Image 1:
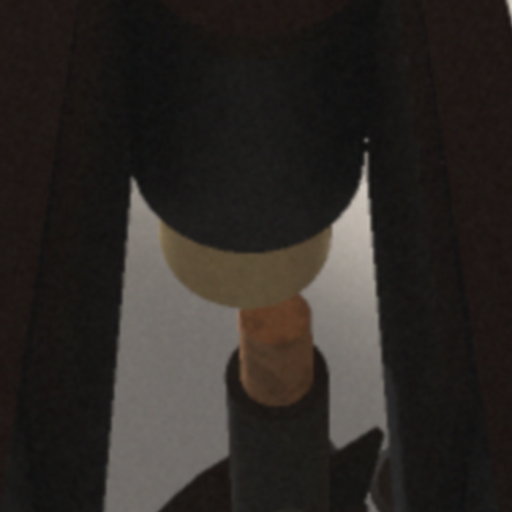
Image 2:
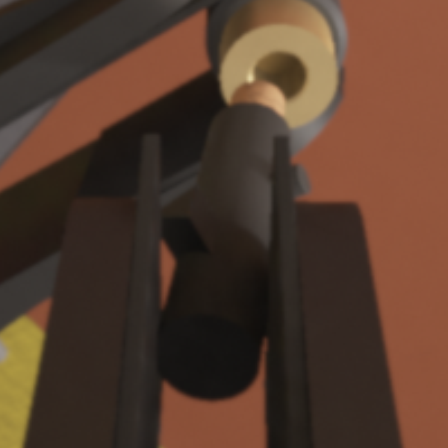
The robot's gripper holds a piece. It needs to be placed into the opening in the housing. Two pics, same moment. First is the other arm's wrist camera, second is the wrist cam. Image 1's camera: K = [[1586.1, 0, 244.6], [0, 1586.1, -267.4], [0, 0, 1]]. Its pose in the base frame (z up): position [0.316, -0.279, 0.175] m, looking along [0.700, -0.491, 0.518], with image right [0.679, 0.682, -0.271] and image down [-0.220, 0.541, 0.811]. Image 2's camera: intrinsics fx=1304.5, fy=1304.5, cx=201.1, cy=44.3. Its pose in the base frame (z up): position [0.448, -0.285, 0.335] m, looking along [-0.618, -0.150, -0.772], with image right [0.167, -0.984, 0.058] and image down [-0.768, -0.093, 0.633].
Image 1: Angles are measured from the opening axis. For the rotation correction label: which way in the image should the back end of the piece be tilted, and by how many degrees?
Left, 3°
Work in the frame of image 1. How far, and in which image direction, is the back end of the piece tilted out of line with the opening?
3° to the right
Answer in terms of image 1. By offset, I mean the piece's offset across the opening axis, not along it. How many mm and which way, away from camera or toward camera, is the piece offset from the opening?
1 mm toward the camera.
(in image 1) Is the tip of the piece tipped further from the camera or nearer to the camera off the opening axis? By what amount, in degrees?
6° further
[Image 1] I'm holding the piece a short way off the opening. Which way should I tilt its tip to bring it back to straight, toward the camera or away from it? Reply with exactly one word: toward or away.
toward
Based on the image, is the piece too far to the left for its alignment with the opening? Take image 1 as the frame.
No
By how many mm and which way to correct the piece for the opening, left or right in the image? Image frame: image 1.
2 mm left
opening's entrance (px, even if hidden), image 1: [245, 231]
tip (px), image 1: [275, 314]
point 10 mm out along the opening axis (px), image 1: [243, 325]
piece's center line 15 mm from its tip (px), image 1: [279, 462]
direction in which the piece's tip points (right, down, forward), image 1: [-0.03, -0.85, -0.52]
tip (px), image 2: [257, 103]
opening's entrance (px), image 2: [279, 78]
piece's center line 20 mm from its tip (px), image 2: [230, 239]
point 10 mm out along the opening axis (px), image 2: [283, 131]
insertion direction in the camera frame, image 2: [0.02, -0.41, 0.91]
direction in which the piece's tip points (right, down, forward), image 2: [0.13, -0.43, 0.89]
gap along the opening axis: 7 mm
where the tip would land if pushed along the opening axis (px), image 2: [255, 68]
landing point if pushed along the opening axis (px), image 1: [278, 248]
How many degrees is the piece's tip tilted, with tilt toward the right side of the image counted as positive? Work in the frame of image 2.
7°
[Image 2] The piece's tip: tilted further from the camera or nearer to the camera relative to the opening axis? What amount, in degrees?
1° nearer
